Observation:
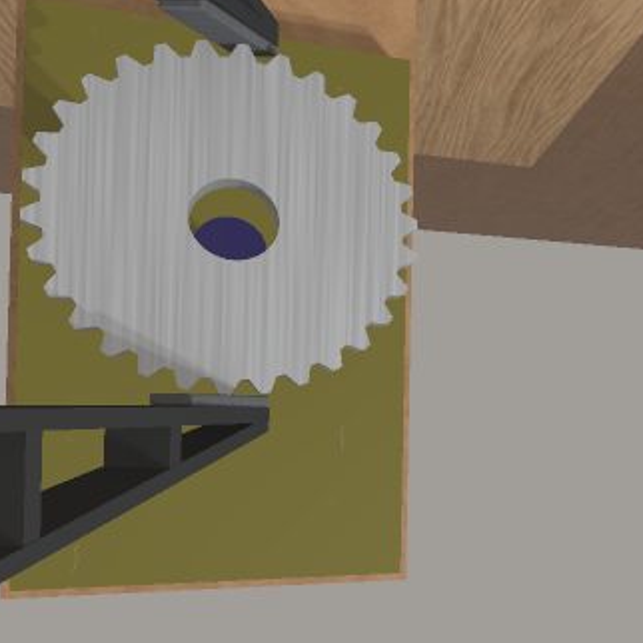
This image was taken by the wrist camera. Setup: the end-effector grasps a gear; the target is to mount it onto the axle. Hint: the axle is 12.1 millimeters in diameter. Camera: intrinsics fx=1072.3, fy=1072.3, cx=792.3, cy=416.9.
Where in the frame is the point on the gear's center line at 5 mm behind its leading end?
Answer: (233, 222)

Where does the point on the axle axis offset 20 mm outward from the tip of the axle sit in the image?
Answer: (231, 230)

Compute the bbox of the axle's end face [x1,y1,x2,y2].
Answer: [191, 216, 267, 283]

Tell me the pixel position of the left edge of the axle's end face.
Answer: (191, 247)

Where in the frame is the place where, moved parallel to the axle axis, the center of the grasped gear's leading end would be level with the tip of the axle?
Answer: (231, 241)

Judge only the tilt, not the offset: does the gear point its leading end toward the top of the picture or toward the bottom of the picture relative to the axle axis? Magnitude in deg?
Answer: up, 2°

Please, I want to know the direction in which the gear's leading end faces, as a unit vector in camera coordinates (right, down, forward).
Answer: [-0.48, -0.02, 0.88]

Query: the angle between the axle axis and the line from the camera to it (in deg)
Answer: 9°

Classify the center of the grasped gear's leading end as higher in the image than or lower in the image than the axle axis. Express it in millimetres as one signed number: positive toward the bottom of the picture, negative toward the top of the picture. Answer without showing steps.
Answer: -2

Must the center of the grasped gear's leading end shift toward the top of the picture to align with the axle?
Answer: no

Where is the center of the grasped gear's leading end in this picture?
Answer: (233, 226)

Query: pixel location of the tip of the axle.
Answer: (229, 250)

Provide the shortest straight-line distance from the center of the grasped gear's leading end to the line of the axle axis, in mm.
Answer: 2 mm
